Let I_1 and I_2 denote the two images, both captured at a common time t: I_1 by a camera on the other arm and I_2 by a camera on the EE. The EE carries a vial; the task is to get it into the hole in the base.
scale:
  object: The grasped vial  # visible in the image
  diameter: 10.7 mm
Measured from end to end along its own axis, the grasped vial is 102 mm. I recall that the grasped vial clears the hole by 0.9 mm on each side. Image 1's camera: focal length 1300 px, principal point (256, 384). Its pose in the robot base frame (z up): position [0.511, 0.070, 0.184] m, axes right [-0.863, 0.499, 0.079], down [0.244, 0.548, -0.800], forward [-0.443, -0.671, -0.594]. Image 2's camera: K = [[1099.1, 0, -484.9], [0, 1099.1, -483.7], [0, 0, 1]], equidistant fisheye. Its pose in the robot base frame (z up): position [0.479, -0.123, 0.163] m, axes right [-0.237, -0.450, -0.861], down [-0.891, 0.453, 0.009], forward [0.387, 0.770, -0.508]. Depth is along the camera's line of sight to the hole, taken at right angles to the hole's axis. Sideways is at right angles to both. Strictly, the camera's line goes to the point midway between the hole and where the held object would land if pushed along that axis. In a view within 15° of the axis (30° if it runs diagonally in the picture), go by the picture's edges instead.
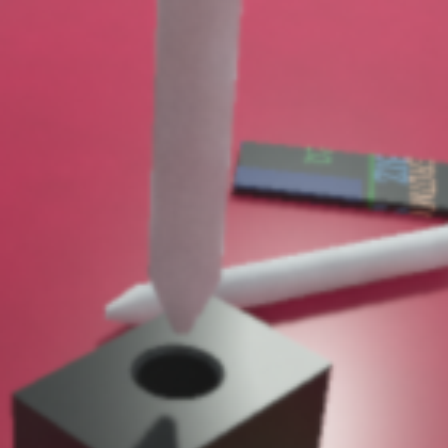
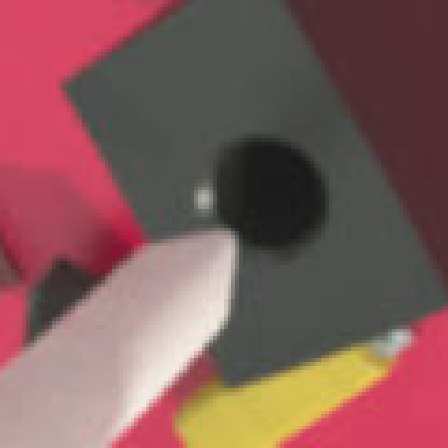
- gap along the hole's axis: 8.0 mm
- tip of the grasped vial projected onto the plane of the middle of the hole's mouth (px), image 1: (179, 372)
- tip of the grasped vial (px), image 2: (222, 241)
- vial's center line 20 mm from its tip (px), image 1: (188, 211)
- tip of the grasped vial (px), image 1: (181, 329)
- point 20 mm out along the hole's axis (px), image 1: (184, 259)
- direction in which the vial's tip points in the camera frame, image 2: [0.86, -0.01, 0.51]
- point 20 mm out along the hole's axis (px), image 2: (163, 308)
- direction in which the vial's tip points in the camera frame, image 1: [-0.08, 0.80, 0.59]
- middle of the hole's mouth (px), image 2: (261, 201)
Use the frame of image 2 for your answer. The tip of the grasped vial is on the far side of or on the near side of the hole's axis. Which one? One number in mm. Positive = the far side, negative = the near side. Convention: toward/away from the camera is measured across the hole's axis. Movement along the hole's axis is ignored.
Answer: +0.3
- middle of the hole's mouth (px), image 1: (177, 371)
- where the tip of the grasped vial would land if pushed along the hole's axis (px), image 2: (258, 201)
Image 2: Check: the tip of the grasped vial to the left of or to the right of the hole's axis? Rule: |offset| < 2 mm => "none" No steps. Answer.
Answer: none
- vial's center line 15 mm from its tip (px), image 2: (141, 327)
